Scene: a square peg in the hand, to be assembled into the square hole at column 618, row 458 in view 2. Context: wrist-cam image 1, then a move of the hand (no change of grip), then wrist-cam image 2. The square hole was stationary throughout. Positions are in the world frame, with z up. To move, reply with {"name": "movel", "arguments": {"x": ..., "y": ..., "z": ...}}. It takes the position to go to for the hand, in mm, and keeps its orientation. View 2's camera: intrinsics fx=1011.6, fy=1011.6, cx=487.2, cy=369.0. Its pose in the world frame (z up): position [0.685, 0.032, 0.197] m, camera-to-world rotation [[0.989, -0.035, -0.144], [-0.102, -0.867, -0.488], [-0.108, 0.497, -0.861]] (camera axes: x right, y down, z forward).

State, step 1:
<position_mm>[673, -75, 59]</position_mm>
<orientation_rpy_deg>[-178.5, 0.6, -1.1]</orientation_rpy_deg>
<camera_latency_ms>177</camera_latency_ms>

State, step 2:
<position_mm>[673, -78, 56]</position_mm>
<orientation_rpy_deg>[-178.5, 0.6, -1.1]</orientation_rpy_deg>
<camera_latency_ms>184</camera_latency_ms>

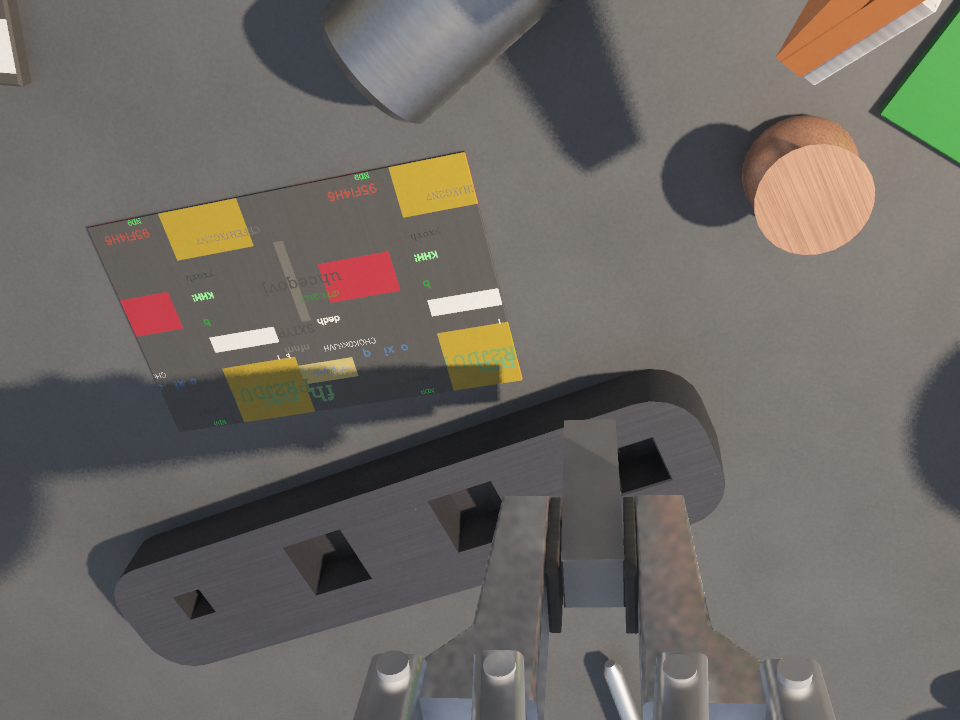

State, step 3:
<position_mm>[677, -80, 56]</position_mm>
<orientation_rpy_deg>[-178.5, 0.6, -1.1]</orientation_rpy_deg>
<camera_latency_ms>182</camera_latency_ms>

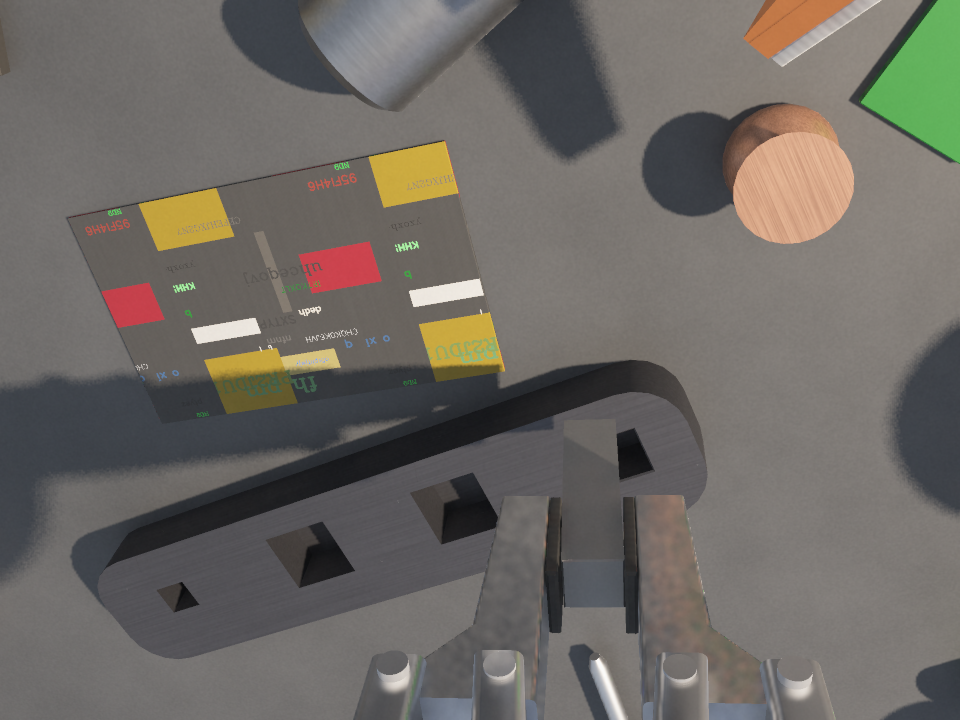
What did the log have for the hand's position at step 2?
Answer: [673, -78, 56]

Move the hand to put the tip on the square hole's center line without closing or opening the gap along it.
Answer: {"name": "movel", "arguments": {"x": 682, "y": -94, "z": 56}}

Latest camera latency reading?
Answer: 182 ms
